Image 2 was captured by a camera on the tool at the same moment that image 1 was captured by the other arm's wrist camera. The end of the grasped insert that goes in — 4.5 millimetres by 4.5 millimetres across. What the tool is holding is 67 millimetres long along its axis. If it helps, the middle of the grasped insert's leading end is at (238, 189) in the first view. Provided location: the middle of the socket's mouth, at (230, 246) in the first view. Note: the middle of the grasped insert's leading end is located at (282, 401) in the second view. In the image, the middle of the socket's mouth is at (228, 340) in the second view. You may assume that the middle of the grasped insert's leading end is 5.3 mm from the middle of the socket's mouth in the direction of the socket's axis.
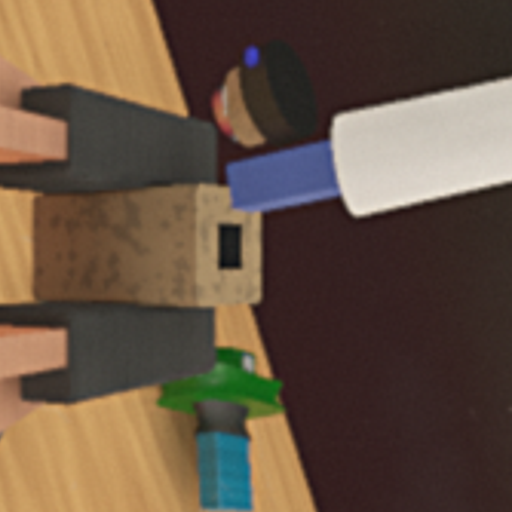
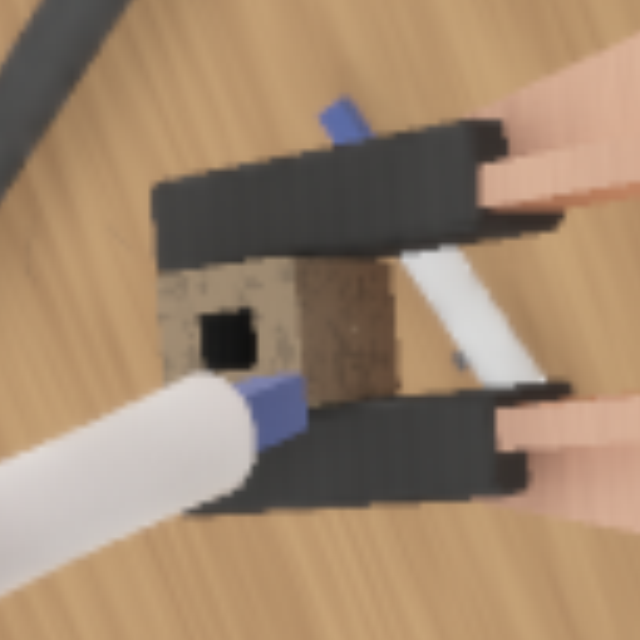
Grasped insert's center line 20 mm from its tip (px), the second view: (152, 459)
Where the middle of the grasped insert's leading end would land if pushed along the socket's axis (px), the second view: (306, 398)

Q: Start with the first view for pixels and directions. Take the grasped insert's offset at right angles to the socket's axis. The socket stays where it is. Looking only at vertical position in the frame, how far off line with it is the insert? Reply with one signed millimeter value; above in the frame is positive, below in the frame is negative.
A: +6 mm

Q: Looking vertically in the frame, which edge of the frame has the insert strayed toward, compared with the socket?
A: The top edge

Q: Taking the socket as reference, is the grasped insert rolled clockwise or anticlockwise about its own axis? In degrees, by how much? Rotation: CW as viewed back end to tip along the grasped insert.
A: Hard to tell from this view: probably between 18.0 degrees clockwise and 13.0 degrees anticlockwise. I'd look again from closer, or from another side.

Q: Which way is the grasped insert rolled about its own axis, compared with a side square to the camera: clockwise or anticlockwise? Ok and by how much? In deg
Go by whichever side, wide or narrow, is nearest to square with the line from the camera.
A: Unclear from this view: somewhere between 22.0 degrees clockwise and 11.0 degrees anticlockwise. A closer look or another angle would help.
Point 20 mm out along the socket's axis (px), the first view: (402, 244)

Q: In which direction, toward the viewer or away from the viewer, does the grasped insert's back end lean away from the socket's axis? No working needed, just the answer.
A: Away

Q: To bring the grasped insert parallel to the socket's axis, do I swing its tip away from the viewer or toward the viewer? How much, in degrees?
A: 8.1 degrees away

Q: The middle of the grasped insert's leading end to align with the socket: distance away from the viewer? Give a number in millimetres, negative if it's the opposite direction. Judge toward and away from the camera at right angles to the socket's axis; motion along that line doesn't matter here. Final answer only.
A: 6

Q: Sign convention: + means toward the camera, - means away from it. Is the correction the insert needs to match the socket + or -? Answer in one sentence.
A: The correction is -.
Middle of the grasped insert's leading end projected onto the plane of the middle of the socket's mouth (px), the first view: (195, 191)
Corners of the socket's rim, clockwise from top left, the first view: (217, 222), (242, 223), (242, 269), (217, 269)
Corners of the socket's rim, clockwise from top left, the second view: (198, 314), (253, 306), (258, 367), (203, 374)
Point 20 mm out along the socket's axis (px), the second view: (123, 346)
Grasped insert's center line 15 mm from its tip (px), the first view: (382, 157)

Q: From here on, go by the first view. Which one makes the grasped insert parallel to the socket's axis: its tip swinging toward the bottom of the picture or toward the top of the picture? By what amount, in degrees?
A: 8.9 degrees up

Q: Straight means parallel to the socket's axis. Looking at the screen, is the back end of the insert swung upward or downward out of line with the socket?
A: upward

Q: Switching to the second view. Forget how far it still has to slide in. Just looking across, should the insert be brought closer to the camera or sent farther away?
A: farther away
